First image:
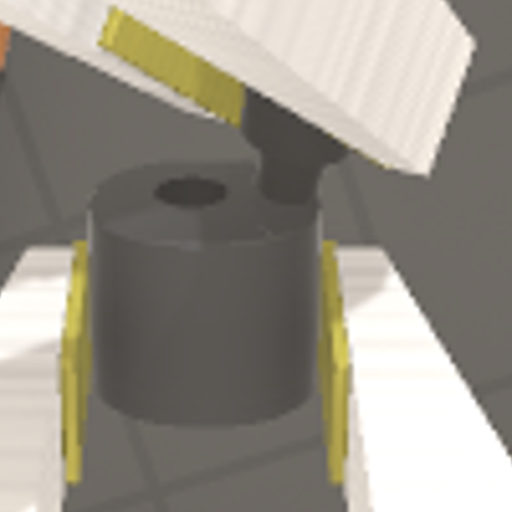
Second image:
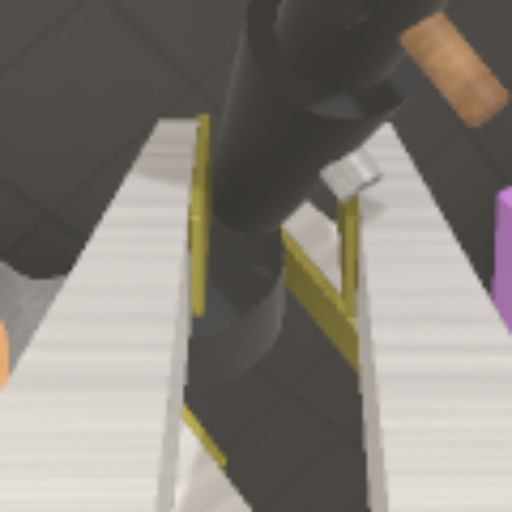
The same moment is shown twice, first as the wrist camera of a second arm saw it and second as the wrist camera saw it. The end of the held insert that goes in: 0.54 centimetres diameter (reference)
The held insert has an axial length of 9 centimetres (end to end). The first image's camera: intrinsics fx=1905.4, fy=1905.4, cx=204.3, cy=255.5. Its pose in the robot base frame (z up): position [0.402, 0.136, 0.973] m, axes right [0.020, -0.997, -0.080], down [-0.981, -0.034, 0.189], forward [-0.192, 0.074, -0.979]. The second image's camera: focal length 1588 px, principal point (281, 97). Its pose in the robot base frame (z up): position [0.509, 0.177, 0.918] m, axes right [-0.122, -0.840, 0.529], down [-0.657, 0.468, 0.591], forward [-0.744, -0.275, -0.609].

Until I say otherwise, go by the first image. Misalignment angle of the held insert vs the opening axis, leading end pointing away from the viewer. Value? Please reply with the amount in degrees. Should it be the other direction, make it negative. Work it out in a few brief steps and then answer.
If it were straight, the held insert would be seen about 67° from end-on
It's seen about 58° from end-on
Its back end leans 67 - 58 = 9° toward the viewer, so its leading end points away from the viewer
Answer: 9
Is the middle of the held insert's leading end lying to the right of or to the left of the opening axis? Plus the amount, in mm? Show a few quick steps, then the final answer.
Leading end at (286, 188), opening at (191, 192)
Gap along the axis ≈ 0.7 mm
Pushed straight in, it lands at (286, 196)
Its miss has a component of 95.0 px to the right
Scale that way ≈ 12.4 px/mm
Offset = 95.0 / 12.4 = 7.7 mm
Answer: Right, 7.7 mm
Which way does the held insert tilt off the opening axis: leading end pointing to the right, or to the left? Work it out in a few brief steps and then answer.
Leading end at (286, 188)
10 mm back along its center line: (308, 80)
If it were straight, that would be at (288, 69)
The difference has a component of 19.4 px to the right
At about 12.88 px/mm, that's 19.4 / 12.88 = 1.5 mm
Its back end leans asin(1.5 / 10) = 9° that way, so its leading end points to the left
Answer: Left
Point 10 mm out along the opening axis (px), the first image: (190, 74)
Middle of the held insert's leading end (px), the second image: (240, 212)
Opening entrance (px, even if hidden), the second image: (176, 249)
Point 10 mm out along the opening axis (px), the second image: (171, 207)
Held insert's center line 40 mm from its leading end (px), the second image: (341, 29)
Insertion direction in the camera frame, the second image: [-0.01, 0.50, 0.87]
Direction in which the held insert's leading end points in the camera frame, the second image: [-0.23, 0.44, 0.87]
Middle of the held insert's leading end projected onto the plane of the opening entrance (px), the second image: (240, 215)
